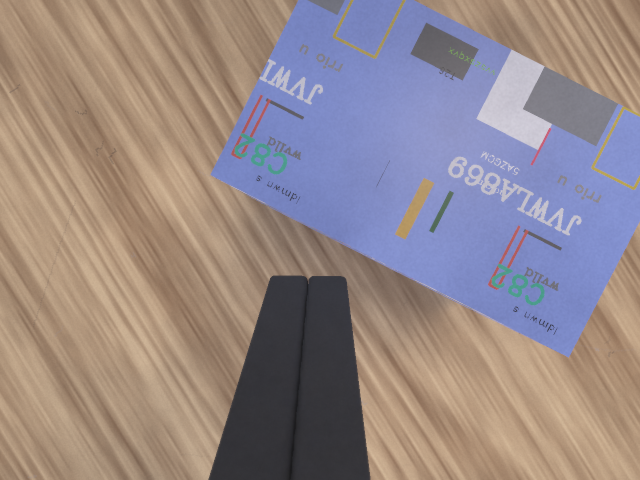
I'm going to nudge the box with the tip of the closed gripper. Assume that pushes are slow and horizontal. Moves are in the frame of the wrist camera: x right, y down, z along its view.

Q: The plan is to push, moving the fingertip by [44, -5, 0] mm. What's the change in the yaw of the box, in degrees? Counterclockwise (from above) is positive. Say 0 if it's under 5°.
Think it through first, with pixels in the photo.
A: The push goes from [308, 293] to [460, 275].
In the photo, it goes mostly right.
The center of mass is at [408, 180]. Projected to the push's height, it's at [438, 160].
The push's line passes below the center of mass.
Pushing right, below the center of mass, turns it counterclockwise.
Answer: 14

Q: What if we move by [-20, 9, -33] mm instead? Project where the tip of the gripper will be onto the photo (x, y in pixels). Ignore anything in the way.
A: [197, 365]

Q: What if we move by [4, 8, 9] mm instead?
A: [322, 313]

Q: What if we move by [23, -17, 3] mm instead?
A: [386, 235]

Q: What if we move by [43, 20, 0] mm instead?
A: [457, 361]
